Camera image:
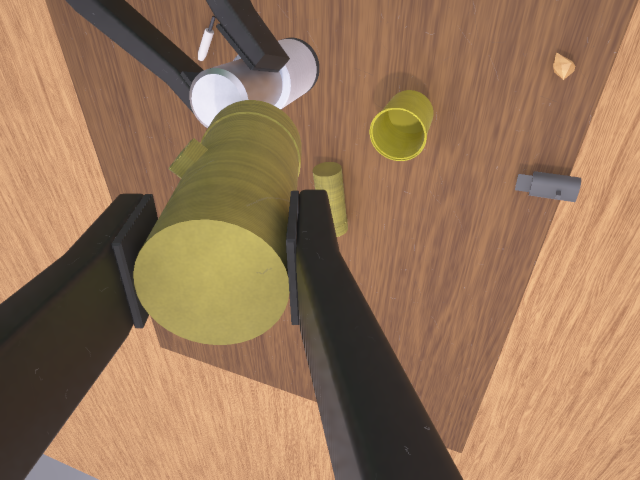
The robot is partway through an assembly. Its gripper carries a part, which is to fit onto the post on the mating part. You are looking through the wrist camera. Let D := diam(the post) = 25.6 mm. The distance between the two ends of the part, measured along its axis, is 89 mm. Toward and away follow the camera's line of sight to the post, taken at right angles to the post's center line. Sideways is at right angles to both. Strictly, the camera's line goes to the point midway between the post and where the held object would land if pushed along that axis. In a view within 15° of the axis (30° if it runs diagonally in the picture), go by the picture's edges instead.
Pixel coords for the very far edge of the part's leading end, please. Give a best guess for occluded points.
(216, 170)
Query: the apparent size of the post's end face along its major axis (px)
57 px
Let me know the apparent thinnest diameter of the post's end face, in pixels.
48 px
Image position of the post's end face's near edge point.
(237, 89)
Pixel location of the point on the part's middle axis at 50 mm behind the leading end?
(236, 207)
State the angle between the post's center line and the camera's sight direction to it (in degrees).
27°
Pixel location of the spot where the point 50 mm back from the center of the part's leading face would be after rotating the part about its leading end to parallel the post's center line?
(194, 193)
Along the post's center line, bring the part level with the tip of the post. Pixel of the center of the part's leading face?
(264, 139)
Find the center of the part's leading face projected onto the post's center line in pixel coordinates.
(203, 108)
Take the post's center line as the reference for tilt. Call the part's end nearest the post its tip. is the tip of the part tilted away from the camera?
yes
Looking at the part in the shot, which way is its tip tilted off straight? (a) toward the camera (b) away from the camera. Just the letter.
b
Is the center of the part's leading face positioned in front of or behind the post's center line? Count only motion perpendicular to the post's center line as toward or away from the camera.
In front
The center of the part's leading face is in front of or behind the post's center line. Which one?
In front
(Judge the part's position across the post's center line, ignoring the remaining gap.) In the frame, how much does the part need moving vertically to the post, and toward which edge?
21.7 mm, toward the top edge
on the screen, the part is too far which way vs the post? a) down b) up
a
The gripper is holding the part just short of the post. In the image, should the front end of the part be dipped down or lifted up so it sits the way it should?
down
